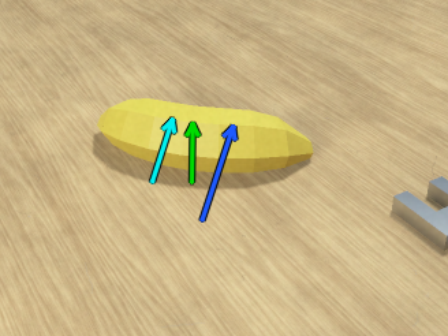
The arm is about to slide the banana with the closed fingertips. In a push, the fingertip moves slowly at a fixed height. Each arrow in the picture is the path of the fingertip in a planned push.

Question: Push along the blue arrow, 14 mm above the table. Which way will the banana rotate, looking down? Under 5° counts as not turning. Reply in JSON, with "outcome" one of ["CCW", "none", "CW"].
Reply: {"outcome": "CCW"}
